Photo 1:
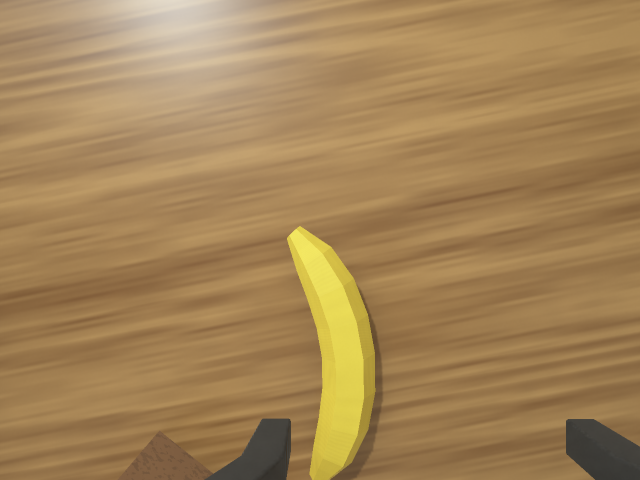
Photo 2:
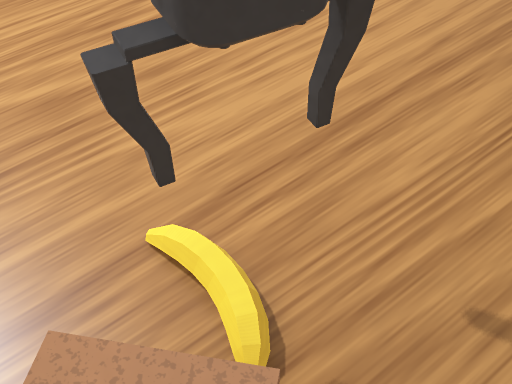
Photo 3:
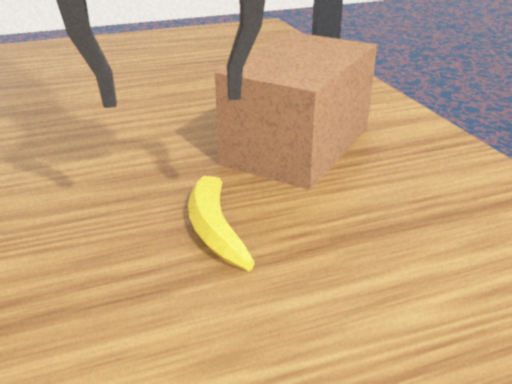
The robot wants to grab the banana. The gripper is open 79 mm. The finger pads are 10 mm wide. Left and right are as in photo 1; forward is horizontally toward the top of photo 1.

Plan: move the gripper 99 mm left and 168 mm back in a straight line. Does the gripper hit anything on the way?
No
